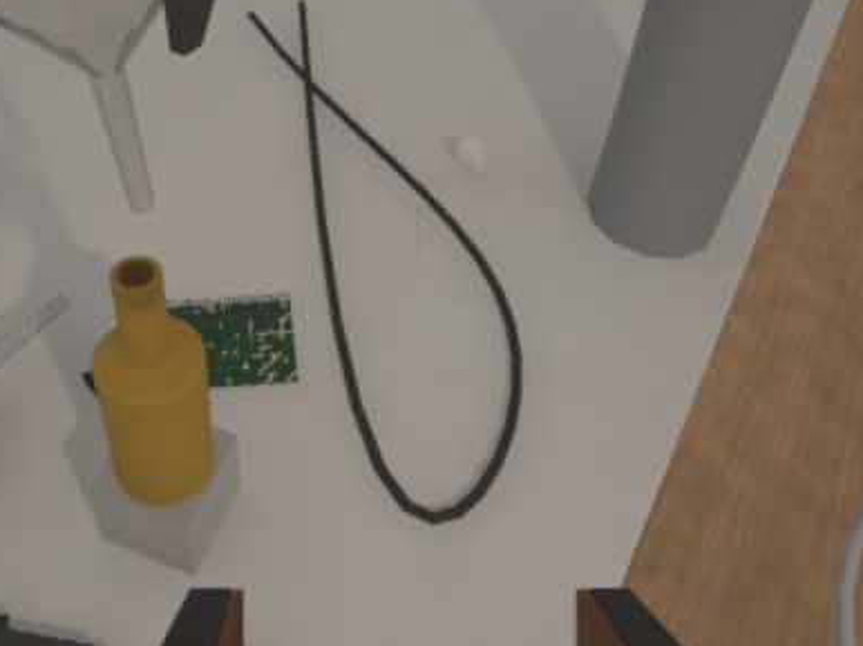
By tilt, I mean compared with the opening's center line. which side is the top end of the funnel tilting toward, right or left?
left
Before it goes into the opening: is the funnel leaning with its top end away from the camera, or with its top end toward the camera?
toward
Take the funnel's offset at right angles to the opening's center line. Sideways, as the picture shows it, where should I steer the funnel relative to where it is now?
Further left
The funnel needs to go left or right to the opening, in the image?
Left
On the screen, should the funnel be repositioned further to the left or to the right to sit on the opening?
It should be repositioned further to the left.
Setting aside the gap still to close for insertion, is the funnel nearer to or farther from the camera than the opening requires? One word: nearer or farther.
farther
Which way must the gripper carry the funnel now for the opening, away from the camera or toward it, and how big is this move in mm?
Toward the camera, 7.2 mm.
